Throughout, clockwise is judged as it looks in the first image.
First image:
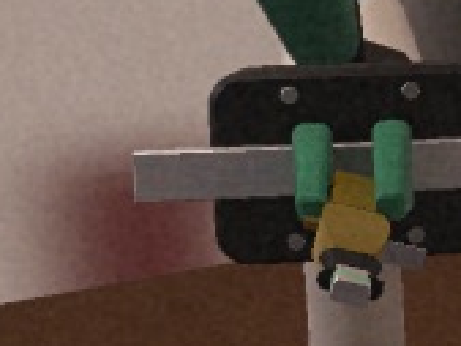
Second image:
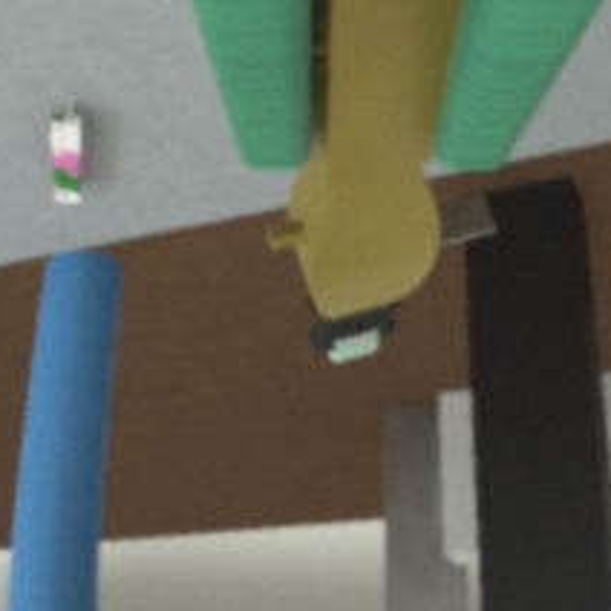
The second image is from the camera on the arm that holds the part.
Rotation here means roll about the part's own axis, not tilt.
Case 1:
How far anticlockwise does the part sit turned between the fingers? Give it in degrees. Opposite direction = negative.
-16.7

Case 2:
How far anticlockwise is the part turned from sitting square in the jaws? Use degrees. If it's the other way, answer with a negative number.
-16.7
